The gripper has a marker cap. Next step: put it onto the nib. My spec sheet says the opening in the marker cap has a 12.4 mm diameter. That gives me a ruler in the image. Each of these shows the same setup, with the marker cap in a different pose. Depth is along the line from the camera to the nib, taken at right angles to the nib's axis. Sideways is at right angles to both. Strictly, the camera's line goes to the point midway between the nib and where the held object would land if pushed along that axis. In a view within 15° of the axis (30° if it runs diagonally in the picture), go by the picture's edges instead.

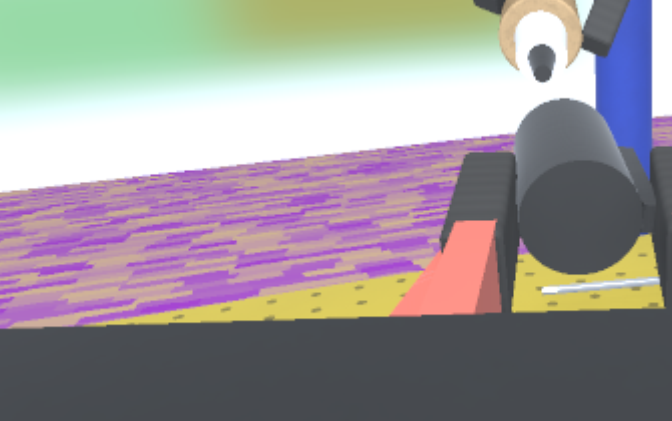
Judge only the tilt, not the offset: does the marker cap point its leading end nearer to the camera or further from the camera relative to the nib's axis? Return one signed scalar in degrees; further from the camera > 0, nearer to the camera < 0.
4
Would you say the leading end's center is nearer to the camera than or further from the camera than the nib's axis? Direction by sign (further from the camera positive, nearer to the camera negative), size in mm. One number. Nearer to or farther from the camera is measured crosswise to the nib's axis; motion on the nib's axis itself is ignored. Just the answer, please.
3.4
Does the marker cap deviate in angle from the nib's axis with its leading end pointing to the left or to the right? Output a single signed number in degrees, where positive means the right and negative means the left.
-2
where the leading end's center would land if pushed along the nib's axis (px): (557, 89)

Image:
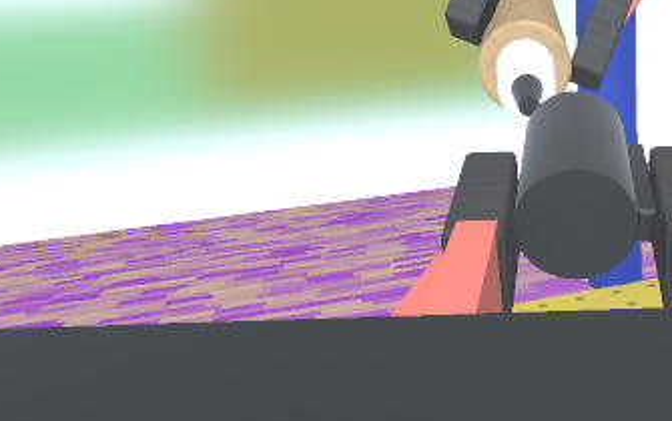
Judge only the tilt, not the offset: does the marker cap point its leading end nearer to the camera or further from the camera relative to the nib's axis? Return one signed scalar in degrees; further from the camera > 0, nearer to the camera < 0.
-3
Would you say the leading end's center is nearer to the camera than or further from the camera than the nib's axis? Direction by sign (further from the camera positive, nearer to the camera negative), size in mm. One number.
4.2
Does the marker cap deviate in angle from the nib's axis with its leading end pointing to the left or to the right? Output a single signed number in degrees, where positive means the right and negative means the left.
5
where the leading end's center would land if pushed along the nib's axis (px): (571, 122)

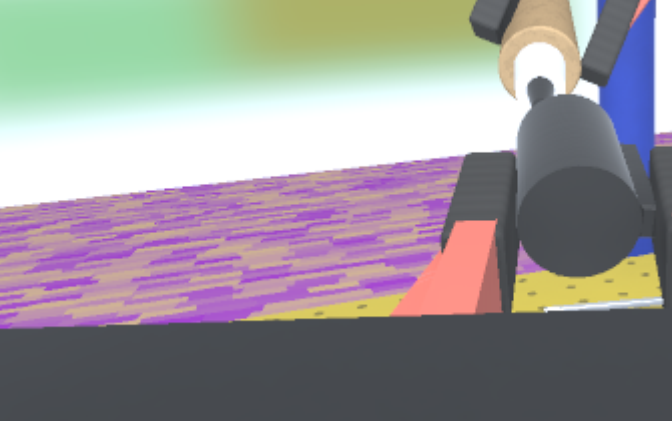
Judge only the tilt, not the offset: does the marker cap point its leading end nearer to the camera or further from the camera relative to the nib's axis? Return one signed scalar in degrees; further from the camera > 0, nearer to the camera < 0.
1
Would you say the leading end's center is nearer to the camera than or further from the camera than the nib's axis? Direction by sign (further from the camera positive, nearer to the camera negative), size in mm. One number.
-3.1
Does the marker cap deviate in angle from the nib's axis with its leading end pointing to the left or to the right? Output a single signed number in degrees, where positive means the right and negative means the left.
-1
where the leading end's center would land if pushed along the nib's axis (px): (561, 90)

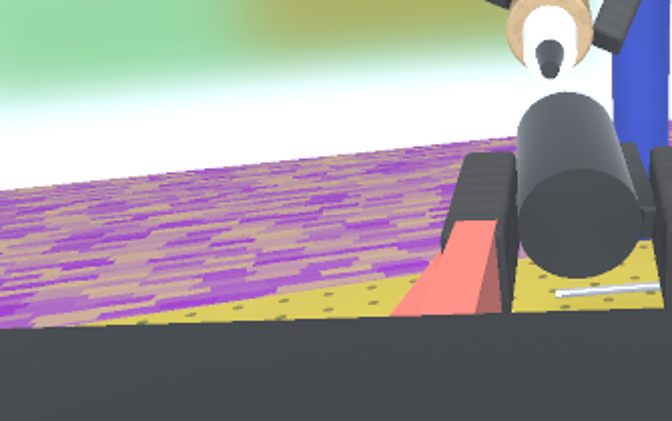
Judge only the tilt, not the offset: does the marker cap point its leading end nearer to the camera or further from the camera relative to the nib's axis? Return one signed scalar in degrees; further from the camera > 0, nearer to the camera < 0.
0
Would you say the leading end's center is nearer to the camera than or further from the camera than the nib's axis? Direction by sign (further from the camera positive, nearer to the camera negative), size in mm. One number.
4.8
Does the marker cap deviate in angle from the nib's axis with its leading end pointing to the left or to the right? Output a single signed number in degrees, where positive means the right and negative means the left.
-2
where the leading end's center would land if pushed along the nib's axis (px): (563, 94)

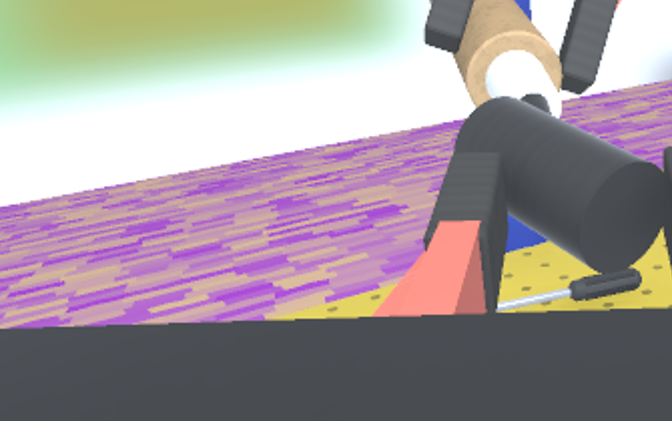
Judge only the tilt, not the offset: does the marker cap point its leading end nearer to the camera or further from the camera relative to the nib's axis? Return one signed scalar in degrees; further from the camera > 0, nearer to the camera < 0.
-11
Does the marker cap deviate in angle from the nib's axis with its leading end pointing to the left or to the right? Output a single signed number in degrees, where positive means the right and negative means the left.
-23
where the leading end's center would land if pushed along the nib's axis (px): (492, 136)

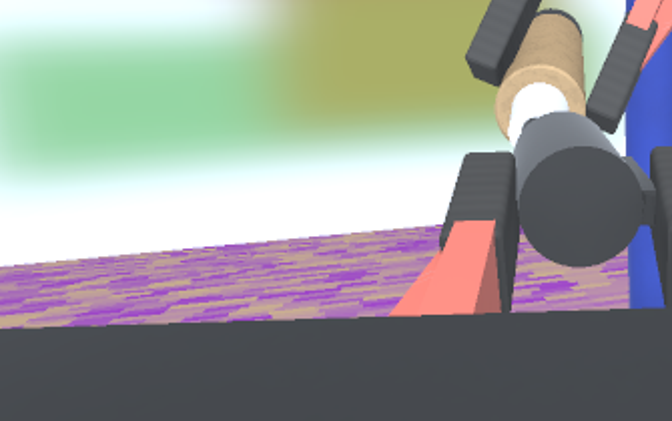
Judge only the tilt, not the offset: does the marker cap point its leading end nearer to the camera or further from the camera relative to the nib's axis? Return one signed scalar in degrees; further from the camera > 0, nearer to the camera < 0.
7
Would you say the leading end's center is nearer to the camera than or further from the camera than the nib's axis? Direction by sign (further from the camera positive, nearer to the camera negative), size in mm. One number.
-1.1
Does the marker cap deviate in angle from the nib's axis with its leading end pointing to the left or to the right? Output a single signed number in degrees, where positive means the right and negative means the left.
-5
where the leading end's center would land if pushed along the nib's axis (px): (562, 146)

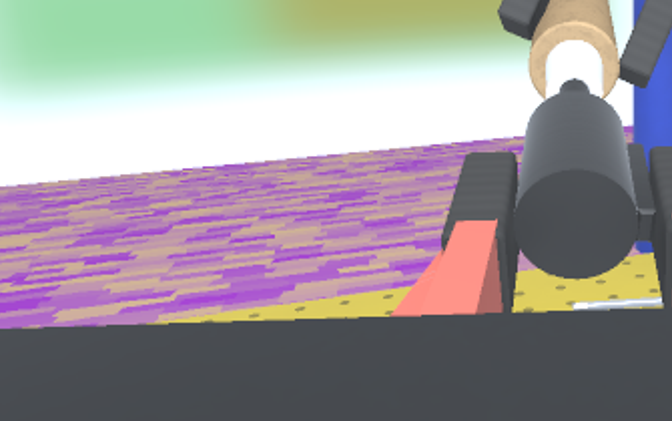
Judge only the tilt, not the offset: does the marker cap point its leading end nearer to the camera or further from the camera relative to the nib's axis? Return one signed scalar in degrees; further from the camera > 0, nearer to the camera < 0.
0
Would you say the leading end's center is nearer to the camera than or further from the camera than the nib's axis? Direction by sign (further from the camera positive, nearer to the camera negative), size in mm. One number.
0.0
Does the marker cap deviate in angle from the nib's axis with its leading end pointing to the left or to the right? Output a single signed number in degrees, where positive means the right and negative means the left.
0
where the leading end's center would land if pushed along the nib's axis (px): (574, 113)

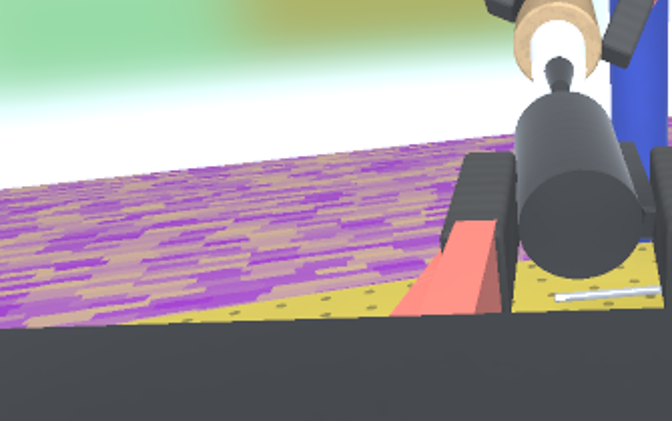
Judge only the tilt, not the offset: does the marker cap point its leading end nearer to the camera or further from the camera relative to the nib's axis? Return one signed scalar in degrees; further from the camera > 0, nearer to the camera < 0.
0
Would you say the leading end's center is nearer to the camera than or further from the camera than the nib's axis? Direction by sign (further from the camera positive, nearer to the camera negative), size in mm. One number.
2.4
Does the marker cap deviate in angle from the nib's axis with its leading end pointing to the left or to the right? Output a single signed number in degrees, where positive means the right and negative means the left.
-3
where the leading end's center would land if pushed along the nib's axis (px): (561, 101)
